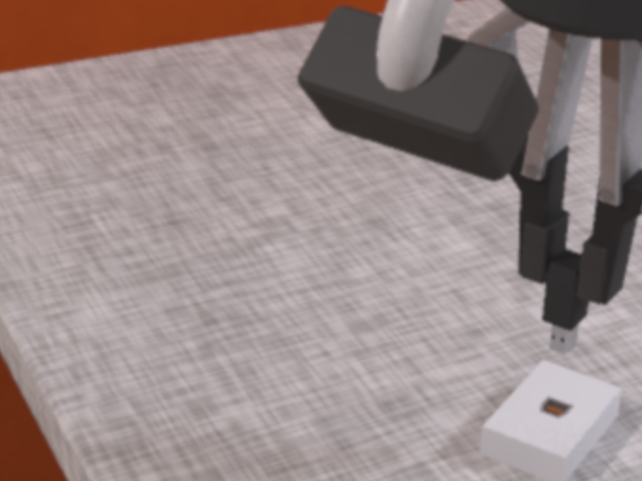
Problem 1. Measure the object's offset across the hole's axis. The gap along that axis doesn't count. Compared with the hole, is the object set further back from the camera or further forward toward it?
Further forward
